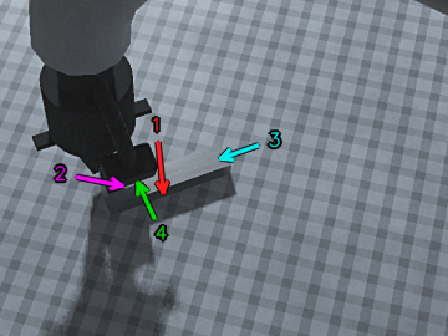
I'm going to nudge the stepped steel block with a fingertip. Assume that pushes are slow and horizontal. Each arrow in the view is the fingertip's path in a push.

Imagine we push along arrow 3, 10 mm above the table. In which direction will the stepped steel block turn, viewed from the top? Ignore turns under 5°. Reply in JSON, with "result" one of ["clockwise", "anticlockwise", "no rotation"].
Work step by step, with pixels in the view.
The push goes from (257, 145) to (221, 158).
In the view, it goes mostly left.
The center of mass is at (153, 180).
The push's line passes through the center of mass.
Pushing left, through the center of mass, slides it with almost no turn.
Answer: {"result": "no rotation"}
